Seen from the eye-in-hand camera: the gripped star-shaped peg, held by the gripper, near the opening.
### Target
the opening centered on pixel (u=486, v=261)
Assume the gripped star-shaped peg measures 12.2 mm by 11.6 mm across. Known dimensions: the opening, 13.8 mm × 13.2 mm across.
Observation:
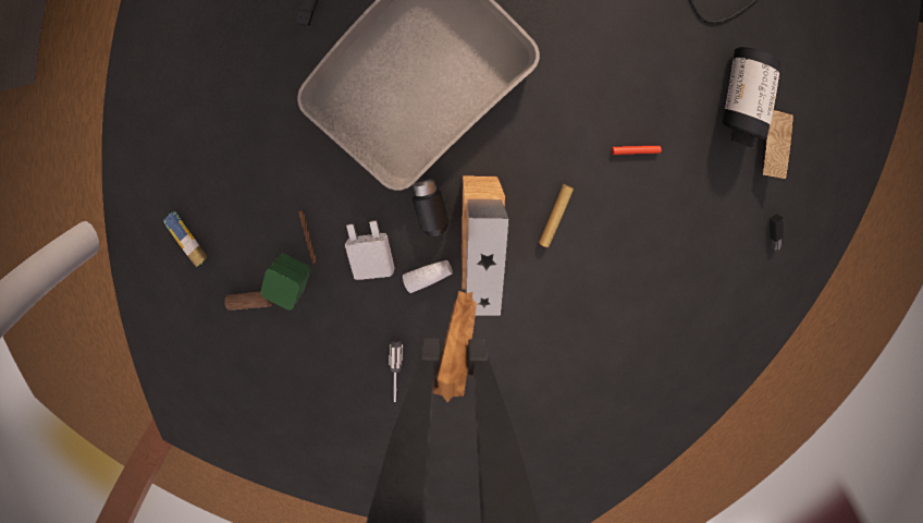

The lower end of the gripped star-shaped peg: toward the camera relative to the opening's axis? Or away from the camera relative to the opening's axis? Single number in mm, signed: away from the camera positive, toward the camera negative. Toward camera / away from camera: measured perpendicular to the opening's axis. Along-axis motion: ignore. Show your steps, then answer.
Leading end at [465, 299], opening at [486, 261]
Gap along the axis ≈ 45.5 mm
Pushed straight in, it lands at [464, 260]
Its miss has a component of 3.4 px toward the camera
Scale that way ≈ 1.35 px/mm
Offset = 3.4 / 1.35 = 2.5 mm
Final answer: -2.5
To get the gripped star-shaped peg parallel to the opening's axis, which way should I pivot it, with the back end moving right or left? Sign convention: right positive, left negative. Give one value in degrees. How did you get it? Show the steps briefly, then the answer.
Leading end at [465, 299]
50 mm back along its center line: [454, 355]
If it were straight, that would be at [468, 363]
The difference has a component of 12.2 px left
At about 2.32 px/mm, that's 12.2 / 2.32 = 5.3 mm
Its back end leans asin(5.3 / 50) = 6° that way, so its leading end points right
Final answer: +6
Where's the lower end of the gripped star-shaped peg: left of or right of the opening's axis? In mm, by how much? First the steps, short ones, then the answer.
Leading end at [465, 299], opening at [486, 261]
Gap along the axis ≈ 45.5 mm
Pushed straight in, it lands at [464, 260]
Its miss has a component of 22.2 px left
Scale that way ≈ 1.53 px/mm
Offset = 22.2 / 1.53 = 14.5 mm
Final answer: Left, 14.5 mm
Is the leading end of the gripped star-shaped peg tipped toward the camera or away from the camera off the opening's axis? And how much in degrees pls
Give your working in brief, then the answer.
If it were straight, the gripped star-shaped peg would be seen about 34° from end-on
It's seen about 29° from end-on
Its back end leans 34 - 29 = 5° toward the camera, so its leading end points away from the camera
Final answer: Away, 5°
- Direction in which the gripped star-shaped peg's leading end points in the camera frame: [0.10, -0.38, 0.92]
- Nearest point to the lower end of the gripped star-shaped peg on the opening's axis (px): [492, 300]
